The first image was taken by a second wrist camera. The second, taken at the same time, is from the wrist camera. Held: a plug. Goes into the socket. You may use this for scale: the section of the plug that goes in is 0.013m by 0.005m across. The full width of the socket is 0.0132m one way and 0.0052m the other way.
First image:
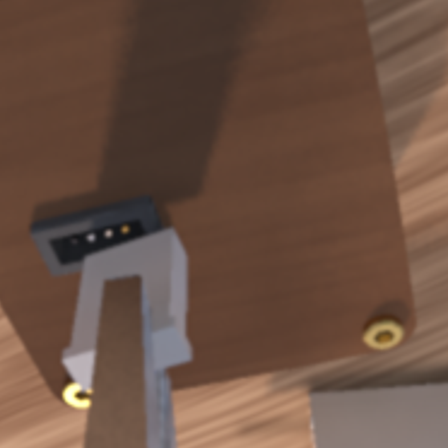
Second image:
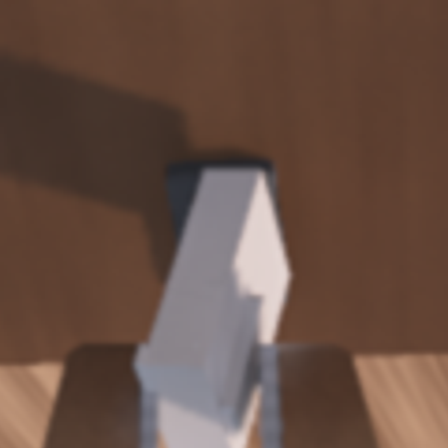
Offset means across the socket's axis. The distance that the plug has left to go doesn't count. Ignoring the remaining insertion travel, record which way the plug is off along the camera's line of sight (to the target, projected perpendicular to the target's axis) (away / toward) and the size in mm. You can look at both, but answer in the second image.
Toward, 4.8 mm

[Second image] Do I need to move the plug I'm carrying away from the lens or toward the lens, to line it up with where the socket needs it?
I need to move it away from the lens.

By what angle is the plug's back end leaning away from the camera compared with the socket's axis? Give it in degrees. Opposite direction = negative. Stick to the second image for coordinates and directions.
0.8

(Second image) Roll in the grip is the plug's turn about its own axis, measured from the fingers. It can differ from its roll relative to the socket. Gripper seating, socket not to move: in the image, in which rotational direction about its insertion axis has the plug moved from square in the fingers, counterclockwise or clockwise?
Counterclockwise

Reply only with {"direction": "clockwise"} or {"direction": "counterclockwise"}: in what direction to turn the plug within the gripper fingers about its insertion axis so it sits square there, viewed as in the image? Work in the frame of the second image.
{"direction": "clockwise"}

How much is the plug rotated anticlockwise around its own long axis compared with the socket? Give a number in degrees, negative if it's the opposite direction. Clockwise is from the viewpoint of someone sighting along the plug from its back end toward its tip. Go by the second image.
6.3

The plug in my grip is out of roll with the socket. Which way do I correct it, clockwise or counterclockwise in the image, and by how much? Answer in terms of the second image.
Clockwise, by 6.3°.

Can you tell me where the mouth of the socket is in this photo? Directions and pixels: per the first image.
(99, 242)

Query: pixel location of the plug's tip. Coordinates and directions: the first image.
(135, 255)

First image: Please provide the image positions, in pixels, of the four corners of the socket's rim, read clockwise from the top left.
(47, 239), (139, 218), (150, 246), (61, 265)

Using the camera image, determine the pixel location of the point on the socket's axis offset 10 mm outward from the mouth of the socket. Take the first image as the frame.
(96, 295)

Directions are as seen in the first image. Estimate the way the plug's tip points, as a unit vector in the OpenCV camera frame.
[0.06, -0.59, 0.81]

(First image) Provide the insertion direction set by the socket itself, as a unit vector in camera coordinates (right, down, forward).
[0.02, -0.71, 0.70]

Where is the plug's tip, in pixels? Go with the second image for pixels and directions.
(248, 221)

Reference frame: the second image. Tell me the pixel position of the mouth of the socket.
(228, 244)

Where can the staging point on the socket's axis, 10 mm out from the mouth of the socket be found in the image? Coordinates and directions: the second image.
(223, 330)

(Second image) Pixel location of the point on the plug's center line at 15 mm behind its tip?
(210, 353)

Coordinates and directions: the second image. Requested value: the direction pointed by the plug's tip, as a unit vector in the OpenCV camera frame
[0.23, -0.75, 0.62]

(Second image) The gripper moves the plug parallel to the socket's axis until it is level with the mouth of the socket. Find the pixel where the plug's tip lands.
(249, 208)

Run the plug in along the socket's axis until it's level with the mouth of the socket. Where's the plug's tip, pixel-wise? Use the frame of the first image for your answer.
(136, 247)
